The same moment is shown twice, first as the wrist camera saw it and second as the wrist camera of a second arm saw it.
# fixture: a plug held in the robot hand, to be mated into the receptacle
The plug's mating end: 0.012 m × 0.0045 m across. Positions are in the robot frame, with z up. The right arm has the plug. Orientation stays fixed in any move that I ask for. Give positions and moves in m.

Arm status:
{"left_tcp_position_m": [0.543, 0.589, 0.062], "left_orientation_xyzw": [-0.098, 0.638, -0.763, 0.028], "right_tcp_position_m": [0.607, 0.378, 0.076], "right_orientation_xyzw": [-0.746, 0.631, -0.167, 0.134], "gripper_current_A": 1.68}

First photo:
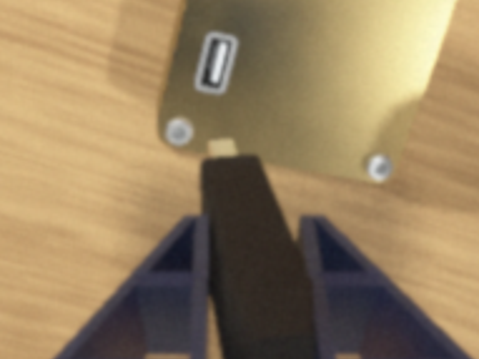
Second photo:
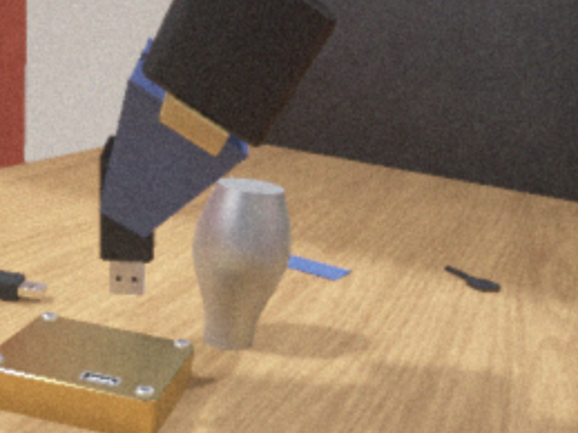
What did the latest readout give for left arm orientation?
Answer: [-0.098, 0.638, -0.763, 0.028]
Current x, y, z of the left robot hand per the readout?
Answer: [0.543, 0.589, 0.062]
